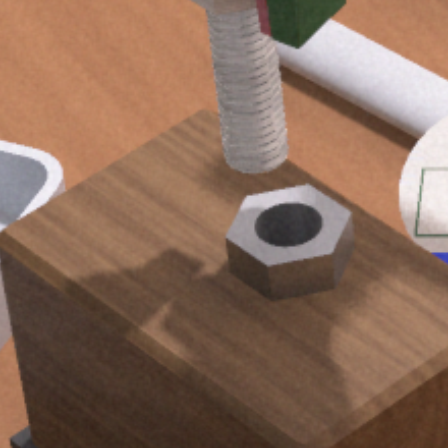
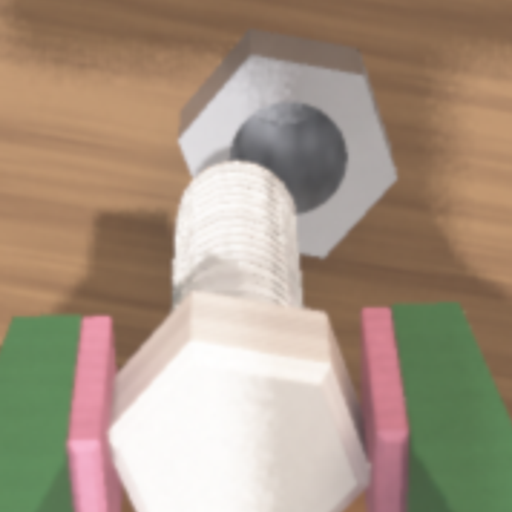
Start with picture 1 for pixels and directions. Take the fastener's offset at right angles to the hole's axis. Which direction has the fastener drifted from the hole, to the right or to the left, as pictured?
It has drifted to the left.
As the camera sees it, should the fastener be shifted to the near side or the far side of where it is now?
the near side
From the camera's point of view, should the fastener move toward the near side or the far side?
Toward the near side.
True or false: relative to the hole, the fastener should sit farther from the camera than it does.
False
